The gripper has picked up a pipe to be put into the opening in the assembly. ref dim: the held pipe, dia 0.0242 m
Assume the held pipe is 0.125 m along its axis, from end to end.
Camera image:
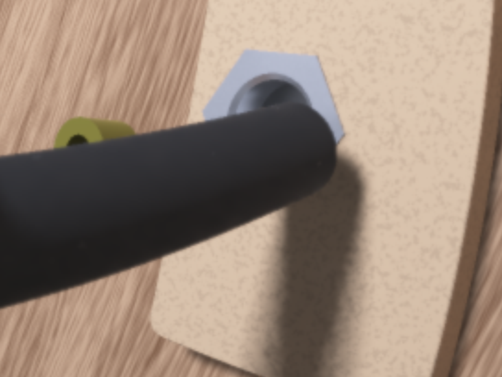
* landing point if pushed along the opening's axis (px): (322, 149)
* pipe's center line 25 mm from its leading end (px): (230, 171)
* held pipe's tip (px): (293, 150)
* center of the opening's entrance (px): (268, 122)
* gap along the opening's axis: 16.4 mm
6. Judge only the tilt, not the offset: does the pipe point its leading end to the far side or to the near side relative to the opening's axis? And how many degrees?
3.6 degrees to the near side
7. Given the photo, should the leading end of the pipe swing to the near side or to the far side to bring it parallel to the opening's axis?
far side
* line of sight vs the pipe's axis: 33.7 degrees
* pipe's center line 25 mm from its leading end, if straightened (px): (237, 151)
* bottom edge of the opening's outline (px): (266, 166)
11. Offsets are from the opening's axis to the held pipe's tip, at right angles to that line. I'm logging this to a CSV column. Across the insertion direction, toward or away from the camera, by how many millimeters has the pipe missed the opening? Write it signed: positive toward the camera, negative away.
16.8
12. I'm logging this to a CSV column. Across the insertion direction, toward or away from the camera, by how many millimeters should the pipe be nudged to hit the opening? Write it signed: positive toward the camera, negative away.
-16.8
